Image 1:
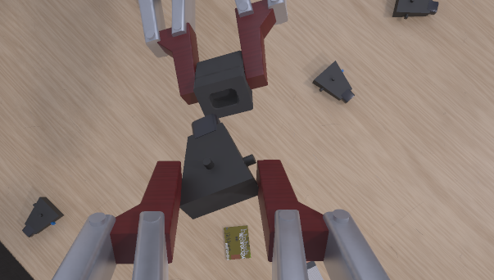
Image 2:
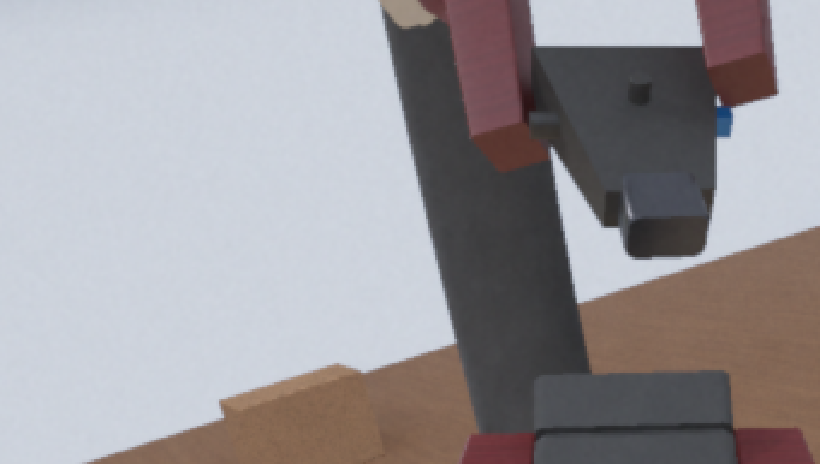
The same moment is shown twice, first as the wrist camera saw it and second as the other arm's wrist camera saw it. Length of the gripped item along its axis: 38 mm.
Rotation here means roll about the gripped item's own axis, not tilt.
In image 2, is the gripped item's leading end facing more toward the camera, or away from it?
toward
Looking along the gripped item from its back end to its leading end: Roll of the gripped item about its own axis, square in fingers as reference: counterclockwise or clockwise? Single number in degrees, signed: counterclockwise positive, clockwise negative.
+23
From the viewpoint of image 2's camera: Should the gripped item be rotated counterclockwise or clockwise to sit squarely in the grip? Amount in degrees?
23° counterclockwise
